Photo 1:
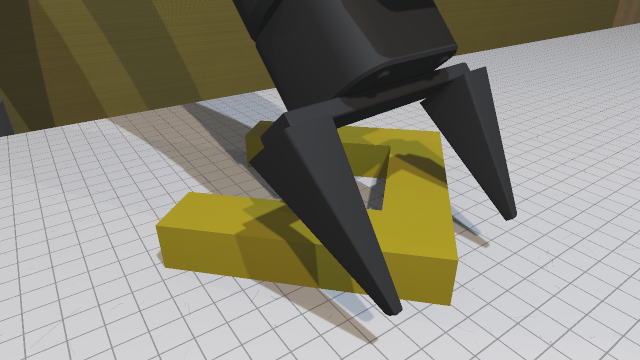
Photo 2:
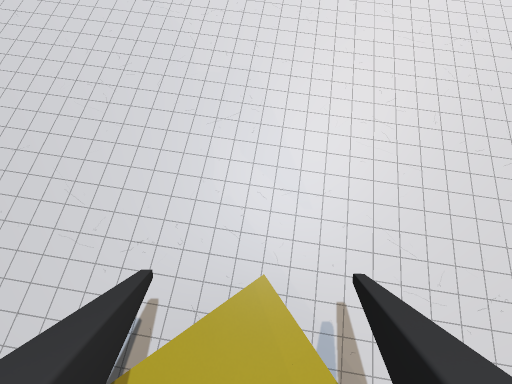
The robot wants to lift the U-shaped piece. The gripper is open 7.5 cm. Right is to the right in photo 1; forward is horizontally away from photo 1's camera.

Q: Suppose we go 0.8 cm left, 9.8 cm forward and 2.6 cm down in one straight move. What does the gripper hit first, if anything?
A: The U-shaped piece
